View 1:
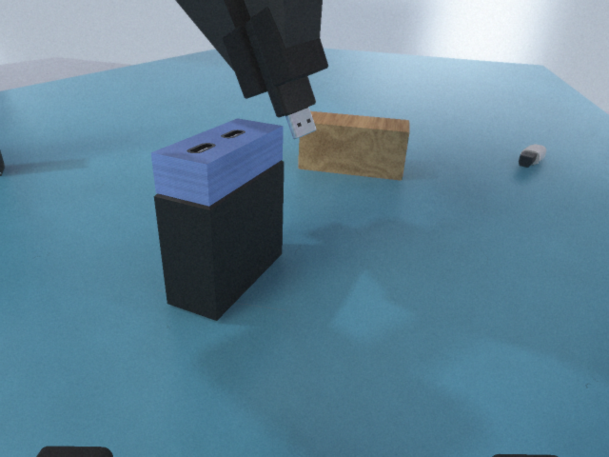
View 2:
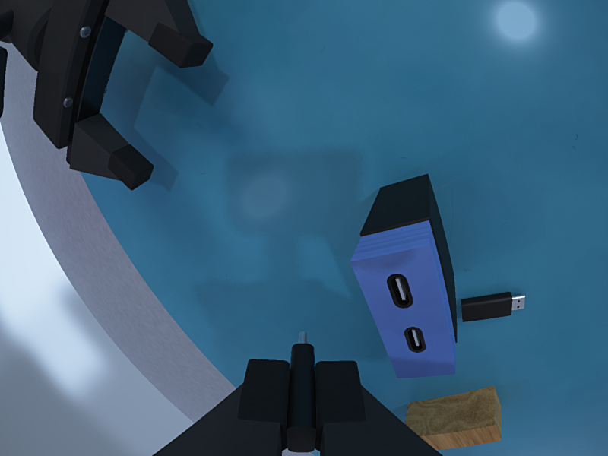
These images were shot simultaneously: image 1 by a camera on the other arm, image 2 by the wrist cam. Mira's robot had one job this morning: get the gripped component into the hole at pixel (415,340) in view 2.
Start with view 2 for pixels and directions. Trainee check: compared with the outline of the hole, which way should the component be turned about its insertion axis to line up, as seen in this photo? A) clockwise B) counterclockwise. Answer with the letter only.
B

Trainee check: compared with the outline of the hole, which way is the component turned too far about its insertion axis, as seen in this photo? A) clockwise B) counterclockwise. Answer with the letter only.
A

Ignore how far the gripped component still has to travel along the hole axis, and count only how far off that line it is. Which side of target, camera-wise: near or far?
Far.

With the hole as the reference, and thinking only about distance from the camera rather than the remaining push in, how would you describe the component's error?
Further from the camera than the target

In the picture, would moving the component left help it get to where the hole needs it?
No

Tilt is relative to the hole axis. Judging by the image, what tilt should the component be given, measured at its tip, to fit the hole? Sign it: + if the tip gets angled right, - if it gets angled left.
21°

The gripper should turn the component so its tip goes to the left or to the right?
So the tip goes to the right.

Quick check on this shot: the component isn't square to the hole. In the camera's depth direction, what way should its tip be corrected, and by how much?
Toward the camera, 12°
